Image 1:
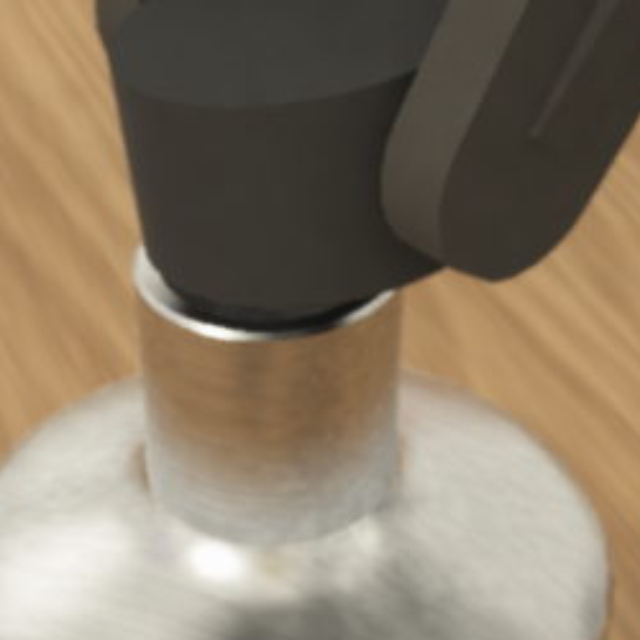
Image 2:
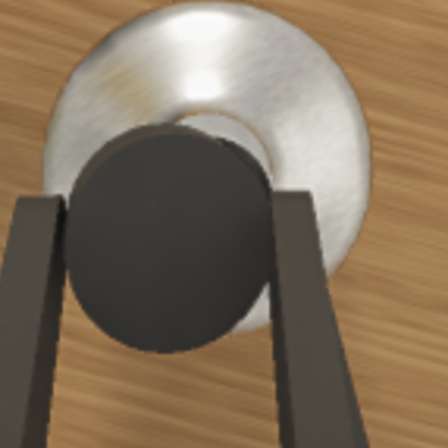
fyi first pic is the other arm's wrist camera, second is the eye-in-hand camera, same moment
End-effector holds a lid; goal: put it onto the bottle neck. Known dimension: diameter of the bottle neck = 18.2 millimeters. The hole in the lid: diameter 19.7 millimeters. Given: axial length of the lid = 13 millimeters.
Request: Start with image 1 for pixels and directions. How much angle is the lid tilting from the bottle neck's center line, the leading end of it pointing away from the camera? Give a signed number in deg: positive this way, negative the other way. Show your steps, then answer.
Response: Leading end at [324, 214]
10 mm back along its center line: [305, 62]
If it were straight, that would be at [326, 67]
The difference has a component of 7.8 px away from the camera
At about 8.47 px/mm, that's 7.8 / 8.47 = 0.9 mm
Its rear end leans asin(0.9 / 10) = 5° that way, so its leading end points towards the camera
=> -5
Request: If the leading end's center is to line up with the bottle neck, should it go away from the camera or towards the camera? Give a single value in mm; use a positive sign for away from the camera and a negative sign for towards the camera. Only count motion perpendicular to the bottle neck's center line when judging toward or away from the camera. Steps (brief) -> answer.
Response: Image 1: leading end at [324, 214], bottle neck at [268, 254]
Image 2: leading end at [161, 219], bottle neck at [205, 205]
Let g be the gap along the axis, d the offset away from image 1's camera, and s the offset to the right in image 1
s ≈ 3.6 mm
In image 1 it looks 2.3 mm out along the axis: 0.83 g + 0.56 d - 0.01 s = 2.3
In image 2 it looks -5.2 mm across the axis (right is positive): 0.83 d - 0.56 s = -5.2
Solving: g = 5.4 mm, d = -3.8 mm
=> 3.8
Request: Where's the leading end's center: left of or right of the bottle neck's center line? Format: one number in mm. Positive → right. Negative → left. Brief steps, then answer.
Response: Leading end at [324, 214], bottle neck at [268, 254]
Gap along the axis ≈ 5.4 mm
Pushed straight on, it lands at [323, 286]
Its miss has a component of 54.7 px right
Scale that way ≈ 15.27 px/mm
Offset = 54.7 / 15.27 = 3.6 mm
=> 3.6
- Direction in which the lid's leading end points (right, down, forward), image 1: [0.19, 0.74, 0.64]
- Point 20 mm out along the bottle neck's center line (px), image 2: [202, 247]
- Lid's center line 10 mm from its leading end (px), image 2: [169, 236]
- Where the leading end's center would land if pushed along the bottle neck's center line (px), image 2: [164, 209]
